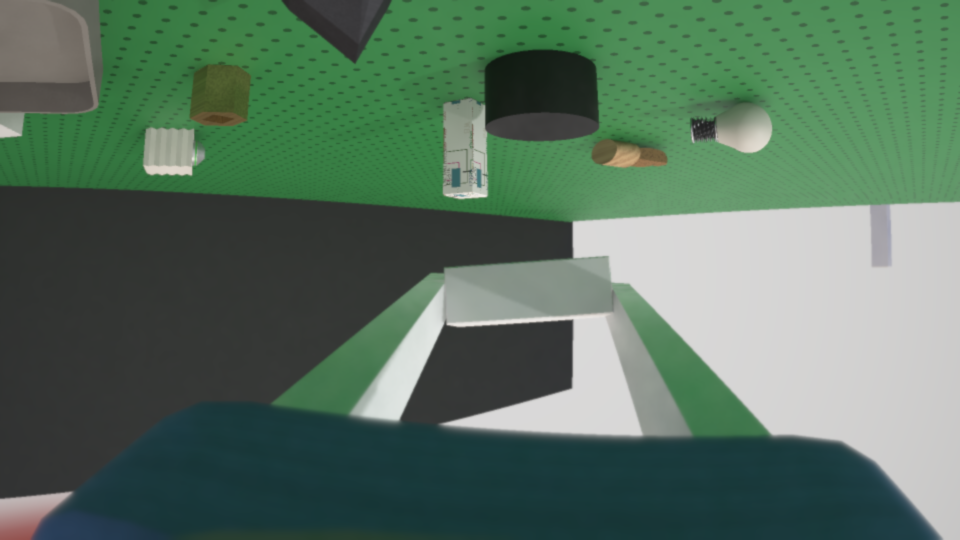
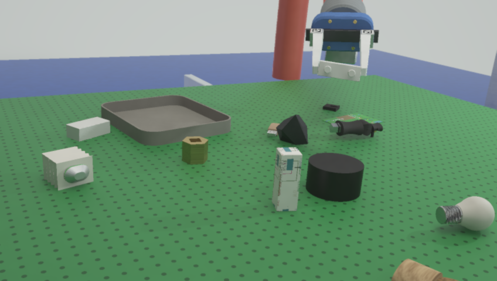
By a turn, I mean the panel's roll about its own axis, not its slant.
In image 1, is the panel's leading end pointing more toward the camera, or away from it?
away

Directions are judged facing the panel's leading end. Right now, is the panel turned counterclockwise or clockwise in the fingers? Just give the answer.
clockwise
